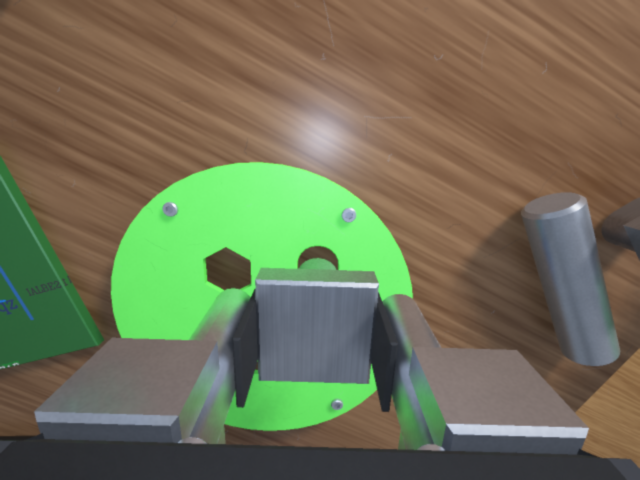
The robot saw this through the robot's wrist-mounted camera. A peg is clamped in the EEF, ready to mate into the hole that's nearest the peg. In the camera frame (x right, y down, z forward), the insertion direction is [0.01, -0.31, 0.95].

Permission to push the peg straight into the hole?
Yes. It's lined up and straight, so slide it straight in.
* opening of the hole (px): [317, 275]
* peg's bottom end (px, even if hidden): [317, 286]
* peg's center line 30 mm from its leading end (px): [315, 327]
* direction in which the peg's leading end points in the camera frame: [0.01, -0.31, 0.95]
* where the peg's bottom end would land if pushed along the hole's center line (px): [317, 275]
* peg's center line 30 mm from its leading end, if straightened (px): [315, 327]
